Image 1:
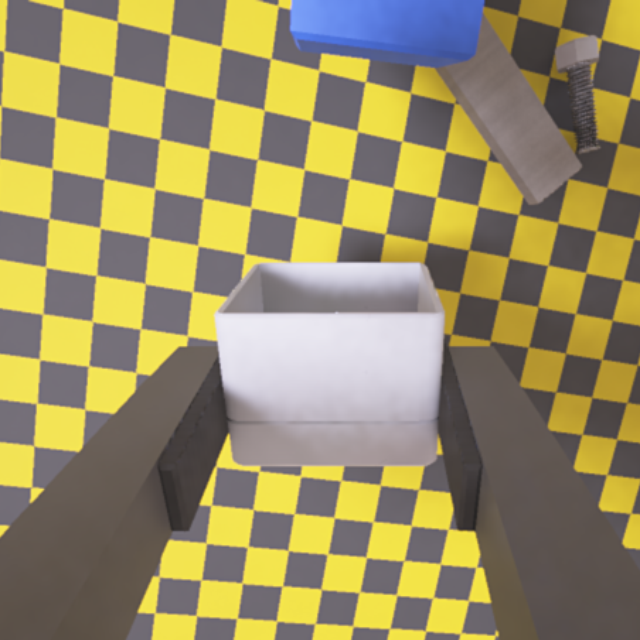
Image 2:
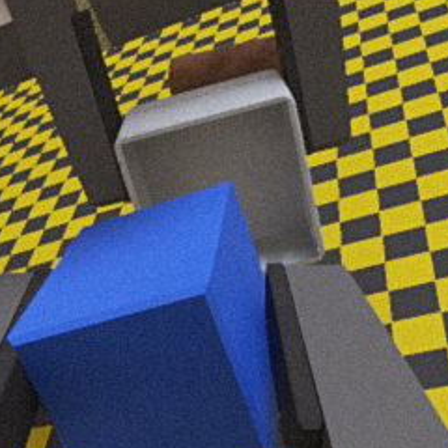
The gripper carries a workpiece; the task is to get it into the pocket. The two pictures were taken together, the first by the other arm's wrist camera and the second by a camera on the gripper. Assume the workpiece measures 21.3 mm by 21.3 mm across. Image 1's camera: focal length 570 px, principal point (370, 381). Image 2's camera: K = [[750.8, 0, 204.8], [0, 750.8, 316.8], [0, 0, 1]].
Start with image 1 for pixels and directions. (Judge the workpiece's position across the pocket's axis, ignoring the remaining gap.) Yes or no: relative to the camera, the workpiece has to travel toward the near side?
No

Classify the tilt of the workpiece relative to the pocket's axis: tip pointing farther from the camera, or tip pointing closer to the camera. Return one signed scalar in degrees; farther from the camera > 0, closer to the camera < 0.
2

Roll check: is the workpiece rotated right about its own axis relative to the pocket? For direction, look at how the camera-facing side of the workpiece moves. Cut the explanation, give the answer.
Yes

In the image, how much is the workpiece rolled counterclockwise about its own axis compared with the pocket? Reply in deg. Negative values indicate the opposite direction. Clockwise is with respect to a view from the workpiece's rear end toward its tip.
5

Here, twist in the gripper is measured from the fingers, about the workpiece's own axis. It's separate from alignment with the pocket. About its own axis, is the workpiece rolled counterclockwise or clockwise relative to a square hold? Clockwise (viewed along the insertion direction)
Counterclockwise

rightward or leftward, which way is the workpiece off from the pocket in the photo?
rightward

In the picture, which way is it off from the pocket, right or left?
right
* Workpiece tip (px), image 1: (375, 55)
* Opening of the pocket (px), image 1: (335, 284)
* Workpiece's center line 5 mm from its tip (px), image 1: (379, 10)
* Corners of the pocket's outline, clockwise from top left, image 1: (259, 263), (419, 263), (436, 312), (222, 312)
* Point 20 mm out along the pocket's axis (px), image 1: (331, 147)
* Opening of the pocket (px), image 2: (223, 202)
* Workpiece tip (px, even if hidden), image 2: (183, 273)
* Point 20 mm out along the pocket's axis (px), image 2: (227, 245)
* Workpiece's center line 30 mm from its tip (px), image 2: (147, 392)
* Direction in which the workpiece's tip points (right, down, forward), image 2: [0.10, -0.46, 0.88]
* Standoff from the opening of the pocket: 31.3 mm
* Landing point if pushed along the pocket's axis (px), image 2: (186, 199)
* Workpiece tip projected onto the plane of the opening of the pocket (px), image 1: (375, 288)
